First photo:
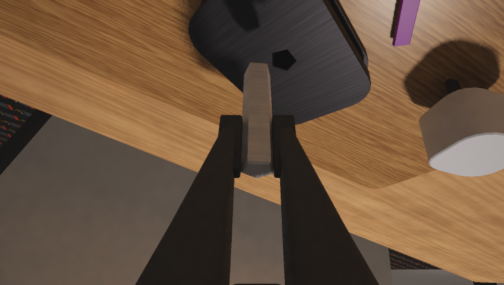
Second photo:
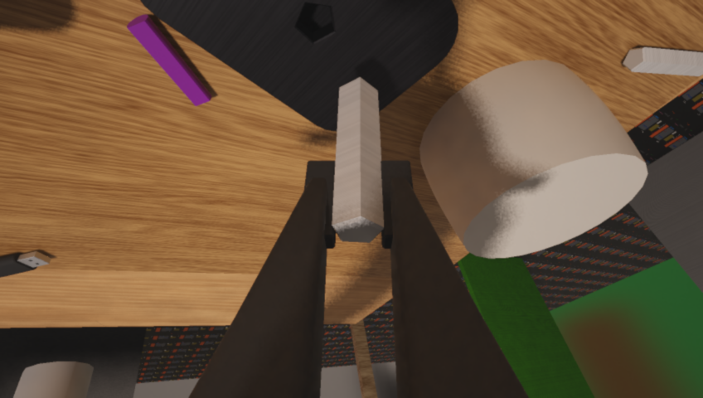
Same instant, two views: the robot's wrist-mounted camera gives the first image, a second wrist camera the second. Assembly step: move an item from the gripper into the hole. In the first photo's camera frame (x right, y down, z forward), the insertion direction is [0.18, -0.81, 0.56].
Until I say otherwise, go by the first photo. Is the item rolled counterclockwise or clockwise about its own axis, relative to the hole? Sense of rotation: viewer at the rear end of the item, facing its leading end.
clockwise
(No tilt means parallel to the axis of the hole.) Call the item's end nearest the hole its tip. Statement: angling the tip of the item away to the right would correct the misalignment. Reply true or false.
true
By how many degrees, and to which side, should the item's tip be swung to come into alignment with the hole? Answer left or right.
10 degrees, right
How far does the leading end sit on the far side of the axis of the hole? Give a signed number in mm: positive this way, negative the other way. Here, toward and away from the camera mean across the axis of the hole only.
-10.5
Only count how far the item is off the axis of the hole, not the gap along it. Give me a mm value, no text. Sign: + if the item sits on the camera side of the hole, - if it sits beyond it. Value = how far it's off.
10.5
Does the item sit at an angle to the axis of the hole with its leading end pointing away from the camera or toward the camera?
away
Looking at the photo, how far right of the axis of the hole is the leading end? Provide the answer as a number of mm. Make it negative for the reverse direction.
-11.8
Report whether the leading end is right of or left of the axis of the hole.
left
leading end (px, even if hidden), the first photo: (257, 71)
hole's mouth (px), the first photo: (283, 60)
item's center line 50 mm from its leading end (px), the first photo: (257, 160)
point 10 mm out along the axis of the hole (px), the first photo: (280, 71)
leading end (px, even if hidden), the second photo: (358, 92)
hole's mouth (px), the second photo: (316, 23)
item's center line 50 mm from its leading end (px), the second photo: (357, 218)
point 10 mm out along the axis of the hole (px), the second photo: (319, 37)
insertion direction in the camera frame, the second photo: [-0.18, -0.78, 0.60]
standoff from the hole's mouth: 26.3 mm
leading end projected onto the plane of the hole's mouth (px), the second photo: (345, 51)
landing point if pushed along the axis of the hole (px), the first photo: (266, 39)
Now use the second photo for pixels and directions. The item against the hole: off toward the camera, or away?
away
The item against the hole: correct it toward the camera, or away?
toward the camera
